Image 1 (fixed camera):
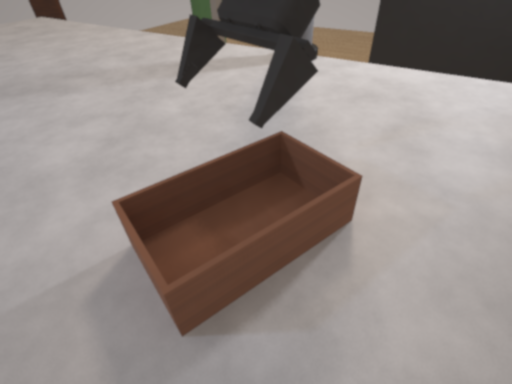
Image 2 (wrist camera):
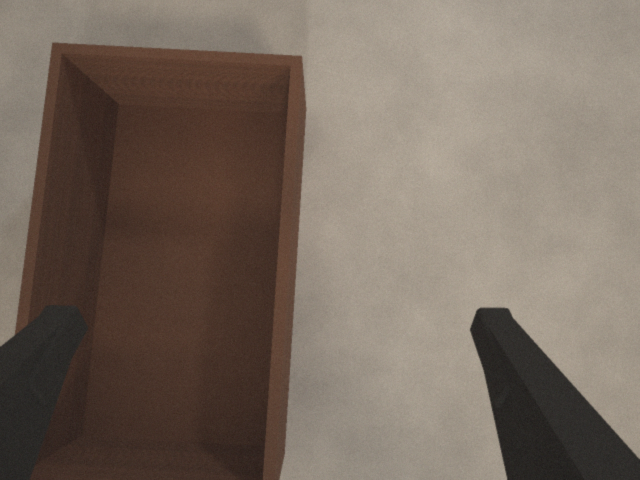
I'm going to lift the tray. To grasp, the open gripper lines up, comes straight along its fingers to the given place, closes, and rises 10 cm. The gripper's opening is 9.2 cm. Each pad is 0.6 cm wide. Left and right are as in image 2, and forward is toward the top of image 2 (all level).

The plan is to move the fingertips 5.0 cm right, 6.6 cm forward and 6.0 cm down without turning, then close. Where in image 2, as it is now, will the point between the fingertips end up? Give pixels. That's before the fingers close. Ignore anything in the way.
(421, 135)

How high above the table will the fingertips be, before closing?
3.4 cm

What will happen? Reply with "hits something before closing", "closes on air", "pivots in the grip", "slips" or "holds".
hits something before closing

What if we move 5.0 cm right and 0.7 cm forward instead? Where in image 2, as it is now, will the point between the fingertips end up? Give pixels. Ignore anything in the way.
(489, 285)

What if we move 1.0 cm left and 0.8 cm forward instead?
(234, 284)

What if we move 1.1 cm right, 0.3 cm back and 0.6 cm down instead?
(324, 326)

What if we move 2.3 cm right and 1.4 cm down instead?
(367, 313)

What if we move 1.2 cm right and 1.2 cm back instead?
(328, 369)

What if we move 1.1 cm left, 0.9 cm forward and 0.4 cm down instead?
(237, 281)

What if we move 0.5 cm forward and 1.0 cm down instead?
(282, 296)
